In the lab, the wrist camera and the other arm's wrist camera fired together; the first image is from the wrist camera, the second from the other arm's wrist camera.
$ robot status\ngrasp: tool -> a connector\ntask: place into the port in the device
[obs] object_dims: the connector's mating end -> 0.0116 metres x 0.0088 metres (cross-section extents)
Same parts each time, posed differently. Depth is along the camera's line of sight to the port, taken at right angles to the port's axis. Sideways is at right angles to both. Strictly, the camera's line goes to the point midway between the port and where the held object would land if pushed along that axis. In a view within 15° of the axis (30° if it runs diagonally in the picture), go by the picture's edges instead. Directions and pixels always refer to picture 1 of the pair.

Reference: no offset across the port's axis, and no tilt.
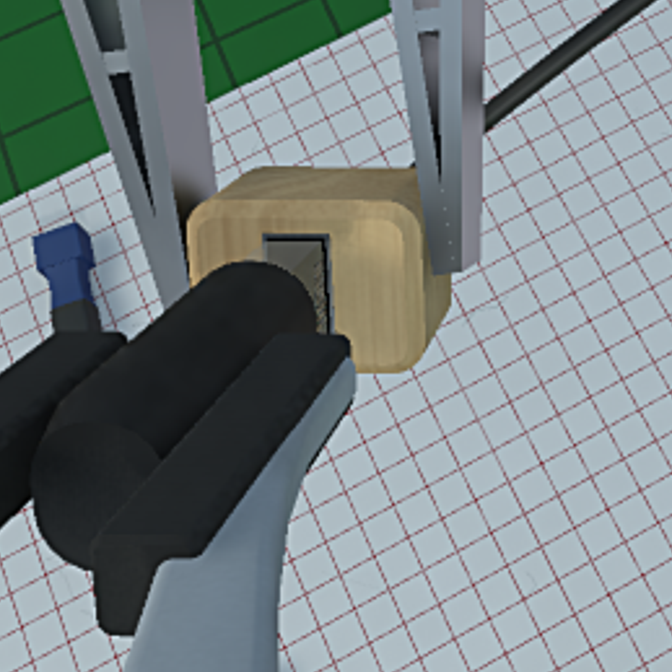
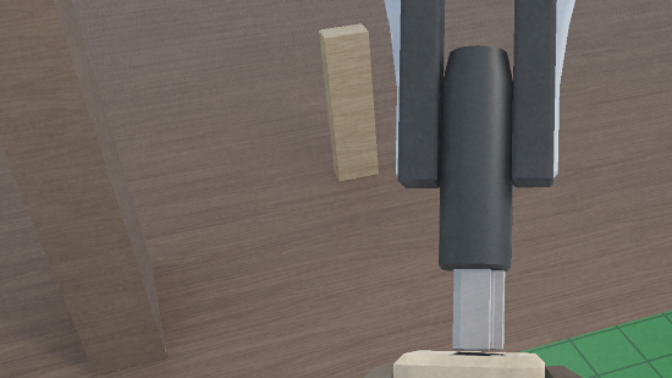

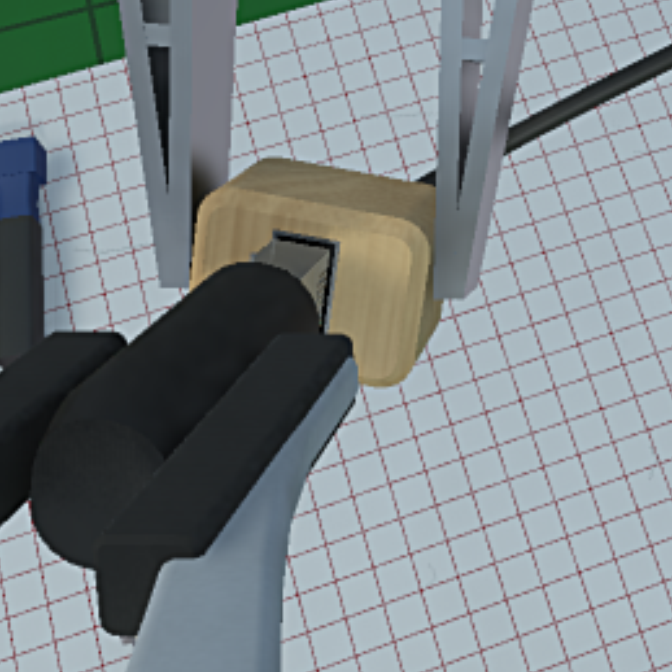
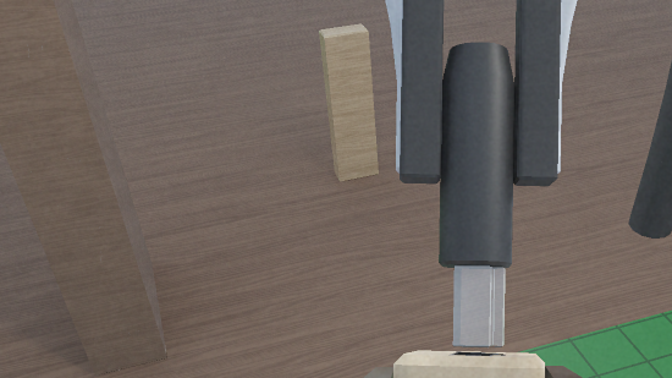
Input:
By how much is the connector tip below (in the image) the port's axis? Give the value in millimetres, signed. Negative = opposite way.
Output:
0
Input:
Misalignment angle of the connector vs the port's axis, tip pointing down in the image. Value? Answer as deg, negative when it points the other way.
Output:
0
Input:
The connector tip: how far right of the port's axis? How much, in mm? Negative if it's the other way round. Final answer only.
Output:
0
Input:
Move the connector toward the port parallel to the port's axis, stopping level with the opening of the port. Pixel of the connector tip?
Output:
[299, 287]

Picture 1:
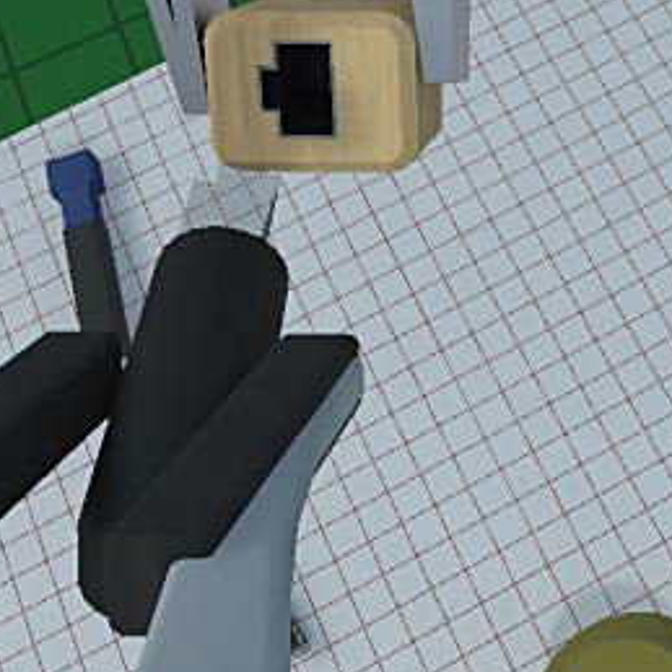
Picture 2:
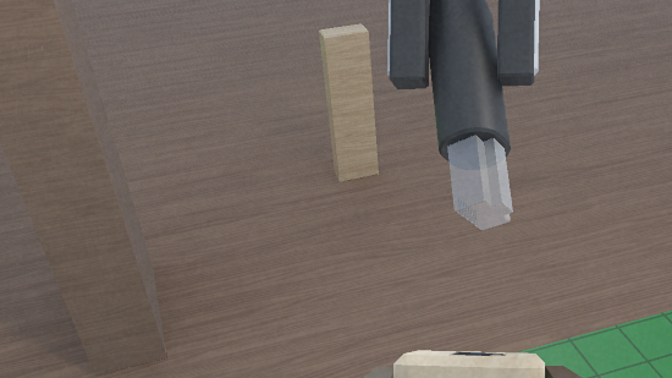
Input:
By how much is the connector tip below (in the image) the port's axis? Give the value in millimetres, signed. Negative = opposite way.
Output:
9
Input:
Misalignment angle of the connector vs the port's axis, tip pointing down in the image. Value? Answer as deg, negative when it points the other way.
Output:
-19
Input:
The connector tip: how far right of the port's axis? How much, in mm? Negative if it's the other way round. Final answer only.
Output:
-1
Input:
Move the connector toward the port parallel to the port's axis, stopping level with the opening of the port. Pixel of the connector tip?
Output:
[304, 157]

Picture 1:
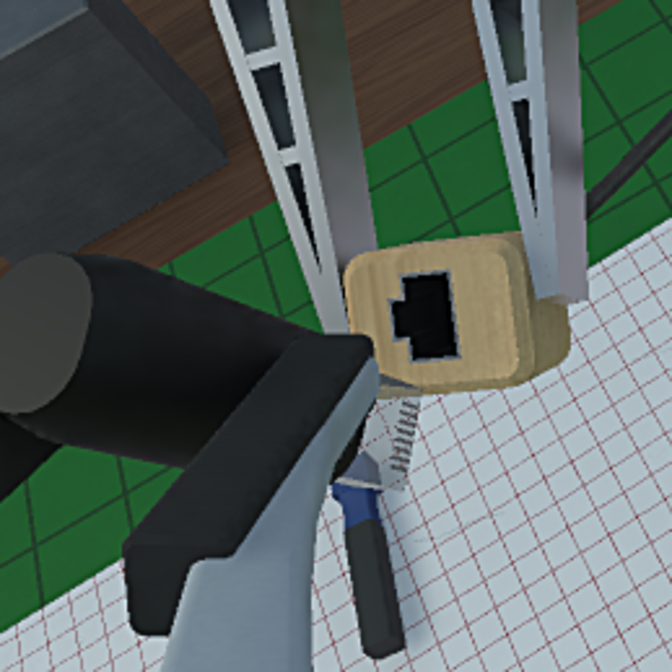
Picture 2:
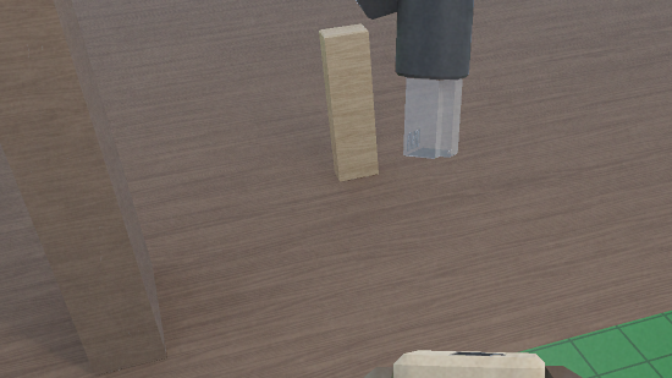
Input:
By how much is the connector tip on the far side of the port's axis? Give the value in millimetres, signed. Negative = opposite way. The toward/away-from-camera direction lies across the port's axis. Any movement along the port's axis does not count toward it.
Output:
-8
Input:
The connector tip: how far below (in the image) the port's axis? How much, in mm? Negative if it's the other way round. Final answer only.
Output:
12
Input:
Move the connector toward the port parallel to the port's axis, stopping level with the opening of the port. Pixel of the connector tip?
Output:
[510, 377]

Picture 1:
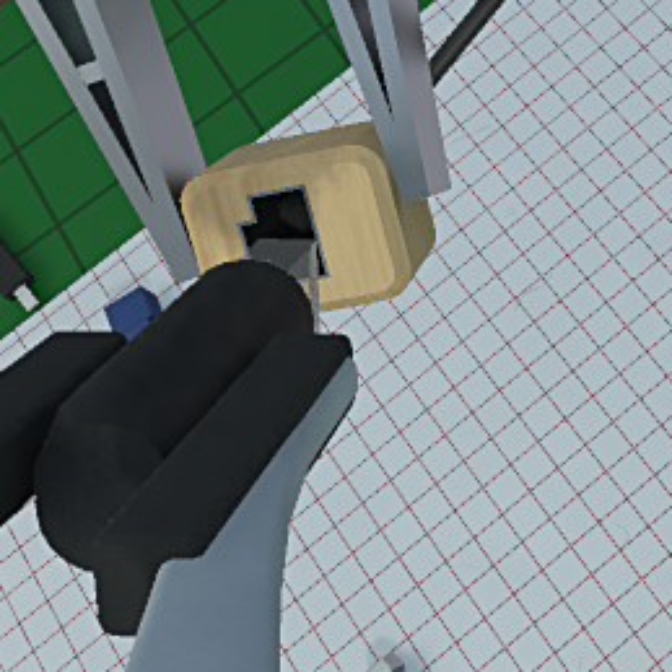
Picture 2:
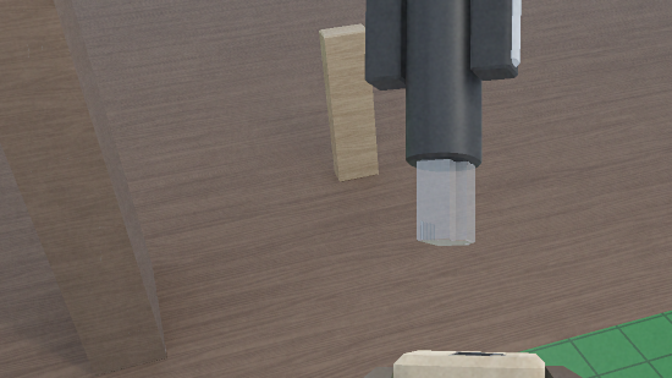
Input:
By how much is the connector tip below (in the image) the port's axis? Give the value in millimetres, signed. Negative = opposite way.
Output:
0
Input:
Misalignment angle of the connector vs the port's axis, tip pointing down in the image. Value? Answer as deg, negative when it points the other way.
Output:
0
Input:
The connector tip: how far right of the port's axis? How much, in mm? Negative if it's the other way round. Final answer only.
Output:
6
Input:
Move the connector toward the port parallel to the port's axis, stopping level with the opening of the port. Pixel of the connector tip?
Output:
[337, 236]

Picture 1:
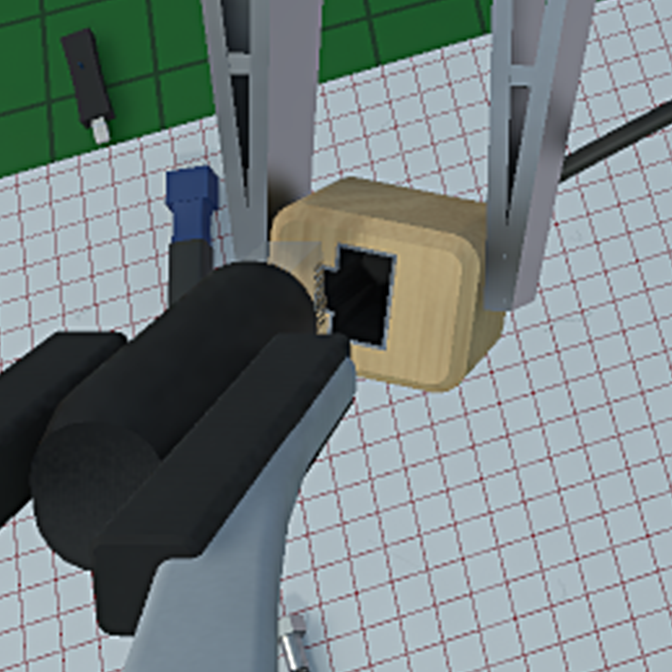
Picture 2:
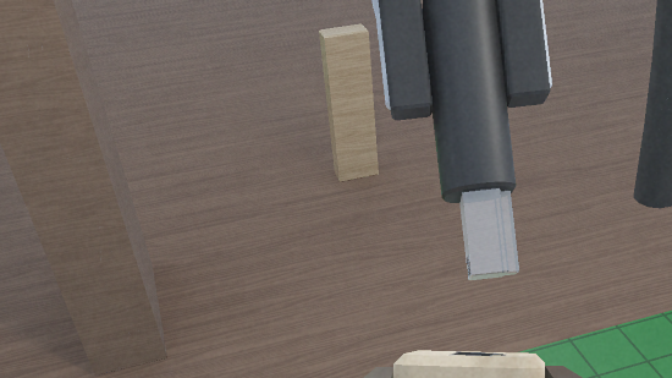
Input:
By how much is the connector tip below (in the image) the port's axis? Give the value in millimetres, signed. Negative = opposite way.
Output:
-5
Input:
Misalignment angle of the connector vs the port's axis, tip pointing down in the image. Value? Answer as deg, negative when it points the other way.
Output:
-2
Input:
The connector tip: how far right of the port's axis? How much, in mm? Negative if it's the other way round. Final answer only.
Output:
-2
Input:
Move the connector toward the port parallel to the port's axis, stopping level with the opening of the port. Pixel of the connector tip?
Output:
[344, 257]
